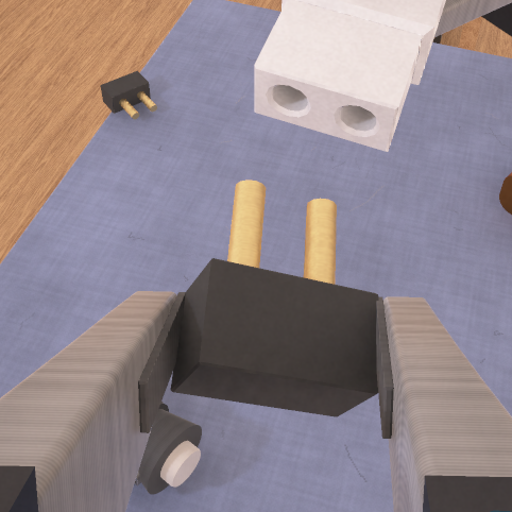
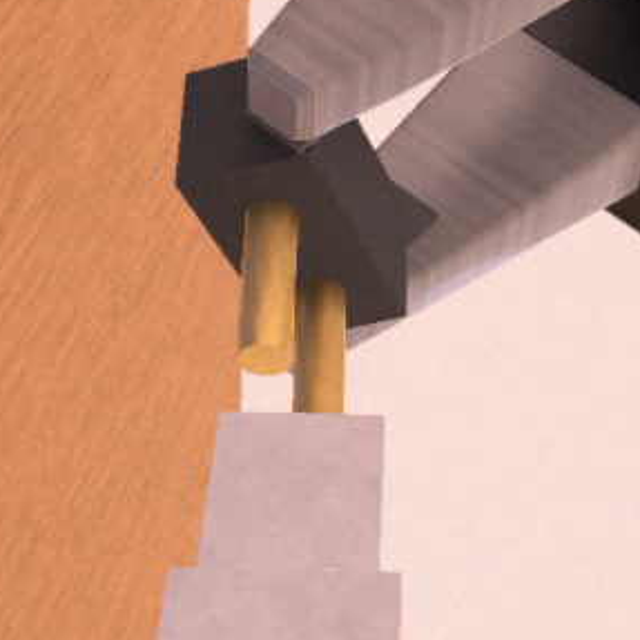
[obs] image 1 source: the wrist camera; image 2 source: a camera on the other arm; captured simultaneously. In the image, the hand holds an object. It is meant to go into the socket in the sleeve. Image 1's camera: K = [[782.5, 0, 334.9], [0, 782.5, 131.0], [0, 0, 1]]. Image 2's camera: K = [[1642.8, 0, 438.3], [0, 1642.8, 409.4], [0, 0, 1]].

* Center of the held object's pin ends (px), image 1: [286, 197]
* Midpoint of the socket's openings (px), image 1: [322, 111]
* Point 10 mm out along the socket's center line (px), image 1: [303, 157]
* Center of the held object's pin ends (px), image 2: [292, 397]
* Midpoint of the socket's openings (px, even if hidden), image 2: [305, 526]
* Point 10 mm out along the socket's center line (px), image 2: [312, 444]
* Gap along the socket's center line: 16.6 mm
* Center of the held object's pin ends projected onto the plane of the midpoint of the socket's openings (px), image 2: [278, 529]
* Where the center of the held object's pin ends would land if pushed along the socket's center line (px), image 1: [319, 118]

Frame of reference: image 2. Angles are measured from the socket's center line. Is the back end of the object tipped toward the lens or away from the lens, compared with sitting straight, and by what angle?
Toward the lens, 16°

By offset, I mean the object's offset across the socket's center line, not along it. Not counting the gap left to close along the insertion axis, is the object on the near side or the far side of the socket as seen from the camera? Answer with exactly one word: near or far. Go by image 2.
far

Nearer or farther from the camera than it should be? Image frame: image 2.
farther

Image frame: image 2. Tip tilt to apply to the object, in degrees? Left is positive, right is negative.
+3°

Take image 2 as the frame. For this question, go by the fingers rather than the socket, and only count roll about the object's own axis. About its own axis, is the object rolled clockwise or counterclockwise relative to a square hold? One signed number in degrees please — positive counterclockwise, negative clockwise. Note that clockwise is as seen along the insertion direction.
-25

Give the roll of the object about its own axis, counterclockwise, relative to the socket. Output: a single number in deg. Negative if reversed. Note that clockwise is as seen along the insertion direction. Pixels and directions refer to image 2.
-21

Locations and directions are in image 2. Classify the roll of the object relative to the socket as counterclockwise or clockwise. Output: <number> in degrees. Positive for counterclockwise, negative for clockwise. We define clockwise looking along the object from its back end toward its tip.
-21
